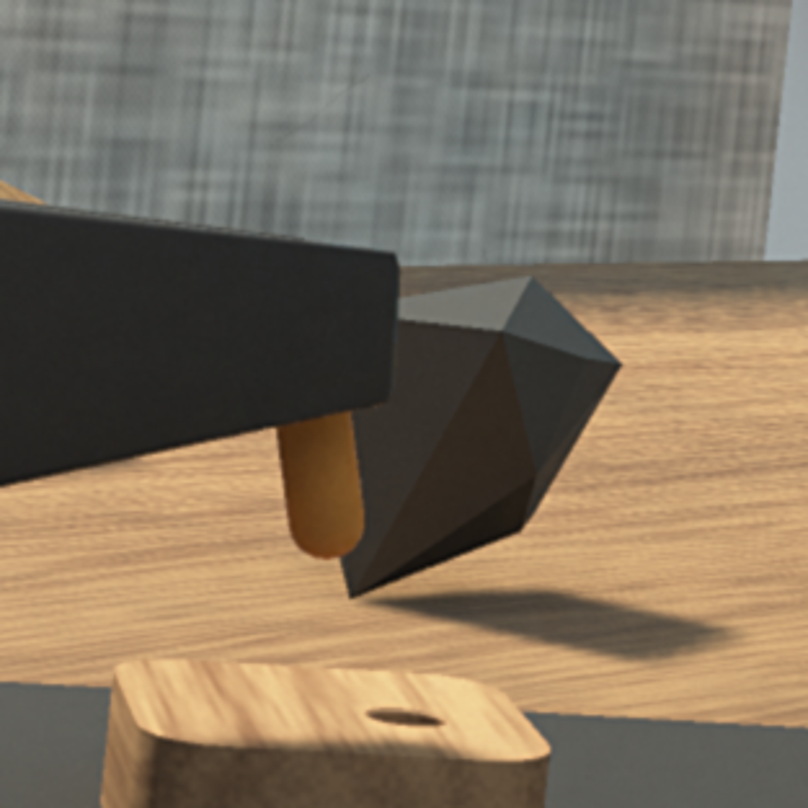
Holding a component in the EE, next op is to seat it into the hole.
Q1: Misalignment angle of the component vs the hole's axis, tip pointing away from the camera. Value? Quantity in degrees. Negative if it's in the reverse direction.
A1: -1.4

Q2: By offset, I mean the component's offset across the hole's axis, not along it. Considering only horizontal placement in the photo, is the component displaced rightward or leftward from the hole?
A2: It's displaced leftward.

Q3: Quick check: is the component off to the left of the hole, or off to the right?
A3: It's off to the left.

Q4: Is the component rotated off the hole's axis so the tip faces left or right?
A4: Right

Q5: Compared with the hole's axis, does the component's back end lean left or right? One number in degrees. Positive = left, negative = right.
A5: +13.3

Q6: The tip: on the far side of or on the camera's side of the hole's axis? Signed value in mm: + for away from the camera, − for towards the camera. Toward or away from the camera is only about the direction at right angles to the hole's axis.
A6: -5.4

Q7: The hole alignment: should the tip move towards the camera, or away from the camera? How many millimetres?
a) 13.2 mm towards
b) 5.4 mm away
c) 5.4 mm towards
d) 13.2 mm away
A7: b

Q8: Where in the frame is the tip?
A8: x=331, y=558

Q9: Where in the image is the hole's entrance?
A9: x=407, y=717

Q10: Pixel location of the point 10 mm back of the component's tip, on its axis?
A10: x=317, y=457

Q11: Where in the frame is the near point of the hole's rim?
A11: x=407, y=725

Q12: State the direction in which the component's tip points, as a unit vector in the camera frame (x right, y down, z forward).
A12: [0.13, 0.99, 0.04]

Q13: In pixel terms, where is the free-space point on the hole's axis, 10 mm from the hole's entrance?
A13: x=417, y=618

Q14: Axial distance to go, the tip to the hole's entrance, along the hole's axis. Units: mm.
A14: 16.1 mm

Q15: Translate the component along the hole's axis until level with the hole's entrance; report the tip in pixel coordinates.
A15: x=314, y=719

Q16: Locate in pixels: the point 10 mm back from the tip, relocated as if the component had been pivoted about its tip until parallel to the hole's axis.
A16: x=341, y=457
